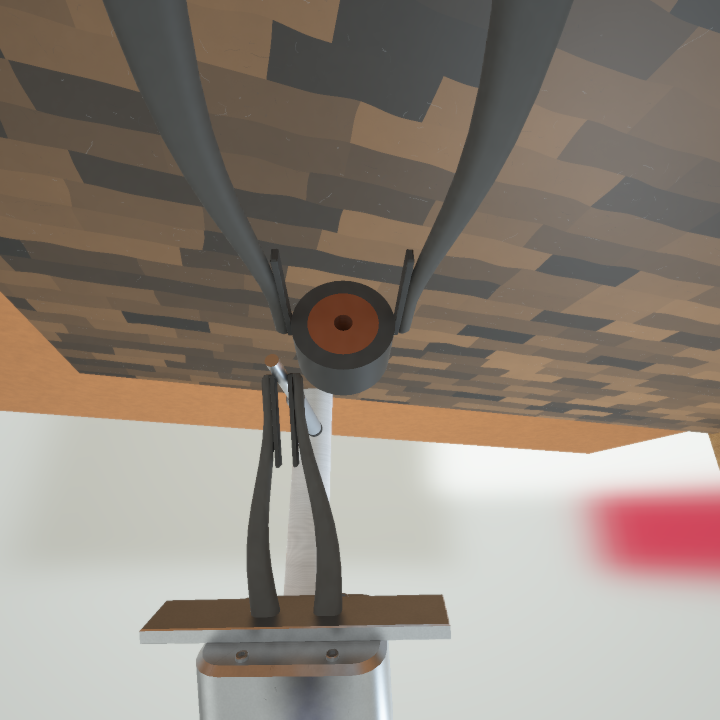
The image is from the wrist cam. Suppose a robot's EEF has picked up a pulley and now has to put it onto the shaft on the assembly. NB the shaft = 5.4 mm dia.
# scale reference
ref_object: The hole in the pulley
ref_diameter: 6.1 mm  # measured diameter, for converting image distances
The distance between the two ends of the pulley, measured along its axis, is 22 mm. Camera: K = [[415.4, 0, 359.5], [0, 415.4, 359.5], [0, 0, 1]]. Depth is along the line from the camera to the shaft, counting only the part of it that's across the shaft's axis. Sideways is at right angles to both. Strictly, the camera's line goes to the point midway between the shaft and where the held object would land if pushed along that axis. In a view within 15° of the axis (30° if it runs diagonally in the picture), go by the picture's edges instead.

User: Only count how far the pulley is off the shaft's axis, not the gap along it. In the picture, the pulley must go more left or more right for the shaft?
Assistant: More left

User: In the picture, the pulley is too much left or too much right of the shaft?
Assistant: Too much right

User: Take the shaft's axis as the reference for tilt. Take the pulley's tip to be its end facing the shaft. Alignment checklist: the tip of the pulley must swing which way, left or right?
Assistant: right

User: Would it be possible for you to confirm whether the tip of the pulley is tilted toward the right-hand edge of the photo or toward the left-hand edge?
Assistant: It is tilted toward the left-hand edge.

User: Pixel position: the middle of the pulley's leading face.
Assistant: (343, 353)

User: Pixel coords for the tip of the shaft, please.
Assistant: (271, 360)

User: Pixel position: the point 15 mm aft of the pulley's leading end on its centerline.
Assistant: (343, 333)

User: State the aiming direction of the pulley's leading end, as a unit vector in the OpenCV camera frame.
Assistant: [-0.03, 0.45, 0.89]

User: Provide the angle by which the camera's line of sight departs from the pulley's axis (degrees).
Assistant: 28

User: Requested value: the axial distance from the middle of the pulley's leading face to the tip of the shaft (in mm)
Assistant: 2.3

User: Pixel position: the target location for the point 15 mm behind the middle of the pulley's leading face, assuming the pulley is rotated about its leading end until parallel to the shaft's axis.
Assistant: (338, 333)

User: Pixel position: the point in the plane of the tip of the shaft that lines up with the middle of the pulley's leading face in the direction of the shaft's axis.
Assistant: (344, 356)
